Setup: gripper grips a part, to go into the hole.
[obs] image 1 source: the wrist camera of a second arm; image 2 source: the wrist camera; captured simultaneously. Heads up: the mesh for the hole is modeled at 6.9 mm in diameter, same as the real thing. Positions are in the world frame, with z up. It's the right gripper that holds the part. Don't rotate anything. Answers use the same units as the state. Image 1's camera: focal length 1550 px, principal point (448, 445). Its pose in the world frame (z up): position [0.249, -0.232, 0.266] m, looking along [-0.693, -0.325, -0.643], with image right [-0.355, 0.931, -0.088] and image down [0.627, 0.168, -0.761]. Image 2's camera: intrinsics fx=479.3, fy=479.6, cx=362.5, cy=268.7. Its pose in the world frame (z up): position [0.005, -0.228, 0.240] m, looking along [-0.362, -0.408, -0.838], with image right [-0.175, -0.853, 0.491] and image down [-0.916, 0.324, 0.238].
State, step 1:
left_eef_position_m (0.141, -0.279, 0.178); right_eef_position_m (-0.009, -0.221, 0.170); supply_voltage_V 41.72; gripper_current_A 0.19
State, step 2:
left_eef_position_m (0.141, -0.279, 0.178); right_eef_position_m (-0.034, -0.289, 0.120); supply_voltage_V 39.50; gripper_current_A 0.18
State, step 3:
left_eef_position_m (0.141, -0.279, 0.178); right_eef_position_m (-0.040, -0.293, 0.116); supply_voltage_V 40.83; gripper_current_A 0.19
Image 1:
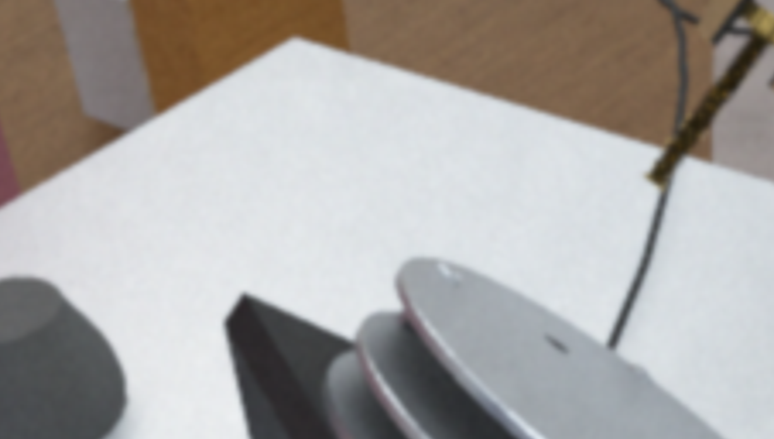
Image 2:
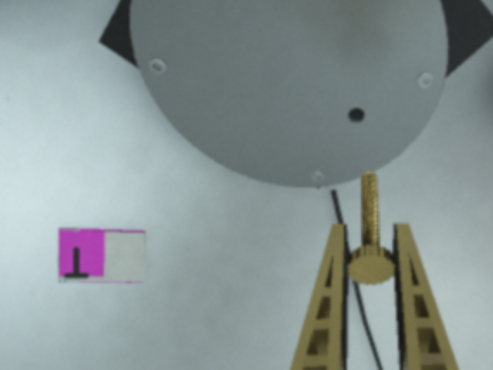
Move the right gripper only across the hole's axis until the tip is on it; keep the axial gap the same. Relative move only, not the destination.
(-0.001, 0.003, -0.003)
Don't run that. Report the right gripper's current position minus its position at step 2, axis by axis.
(-0.006, -0.004, -0.004)
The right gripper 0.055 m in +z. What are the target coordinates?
(-0.040, -0.293, 0.171)
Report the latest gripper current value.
0.19 A
